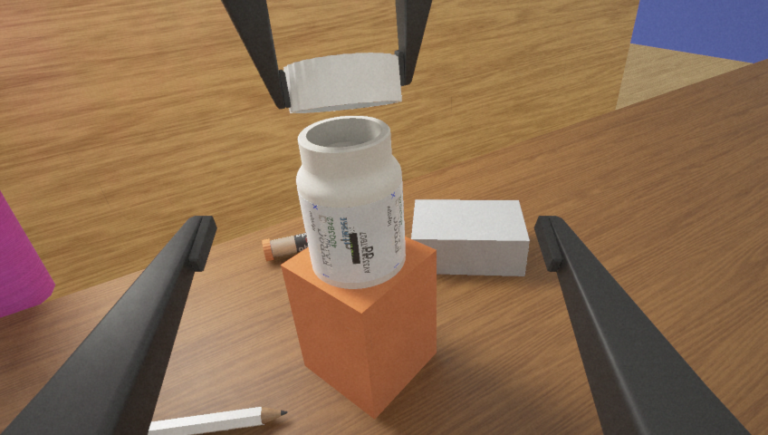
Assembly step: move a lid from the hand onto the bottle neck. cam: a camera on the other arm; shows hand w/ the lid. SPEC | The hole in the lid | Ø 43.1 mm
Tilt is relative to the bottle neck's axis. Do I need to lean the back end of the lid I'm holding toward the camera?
Yes.
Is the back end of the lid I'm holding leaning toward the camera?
No.
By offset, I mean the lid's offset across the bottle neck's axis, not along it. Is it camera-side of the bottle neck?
Yes.
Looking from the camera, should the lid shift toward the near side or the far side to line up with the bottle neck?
Far side
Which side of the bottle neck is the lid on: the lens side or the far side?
the lens side
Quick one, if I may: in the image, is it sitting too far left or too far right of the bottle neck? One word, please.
right
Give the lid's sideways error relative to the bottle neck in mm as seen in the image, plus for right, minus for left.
+2 mm
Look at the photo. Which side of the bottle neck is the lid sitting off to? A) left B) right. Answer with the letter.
B
